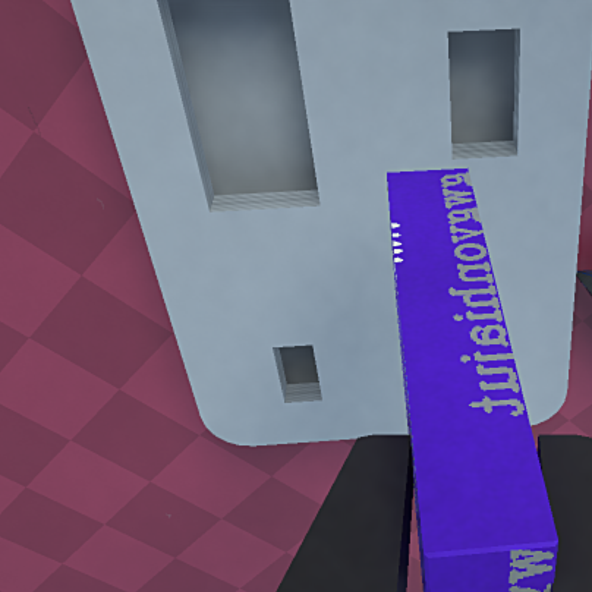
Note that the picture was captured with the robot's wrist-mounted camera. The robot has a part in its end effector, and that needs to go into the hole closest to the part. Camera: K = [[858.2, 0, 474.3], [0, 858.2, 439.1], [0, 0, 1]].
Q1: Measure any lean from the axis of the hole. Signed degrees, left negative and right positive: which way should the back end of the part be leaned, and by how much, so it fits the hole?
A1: -1.6°

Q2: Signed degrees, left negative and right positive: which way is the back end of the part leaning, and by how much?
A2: +1.6°

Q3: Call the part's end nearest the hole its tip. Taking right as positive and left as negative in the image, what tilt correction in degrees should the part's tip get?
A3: 1.6°

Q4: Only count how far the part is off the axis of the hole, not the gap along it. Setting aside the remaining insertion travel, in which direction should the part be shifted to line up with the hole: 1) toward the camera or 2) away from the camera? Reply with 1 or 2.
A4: 1

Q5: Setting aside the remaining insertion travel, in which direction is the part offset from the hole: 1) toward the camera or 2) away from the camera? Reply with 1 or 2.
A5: 2

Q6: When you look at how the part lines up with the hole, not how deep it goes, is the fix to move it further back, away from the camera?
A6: No

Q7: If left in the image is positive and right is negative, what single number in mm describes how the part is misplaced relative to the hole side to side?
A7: +12.2 mm

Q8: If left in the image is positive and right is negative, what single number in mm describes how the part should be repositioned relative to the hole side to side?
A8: -12.2 mm

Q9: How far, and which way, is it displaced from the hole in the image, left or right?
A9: 12.2 mm left
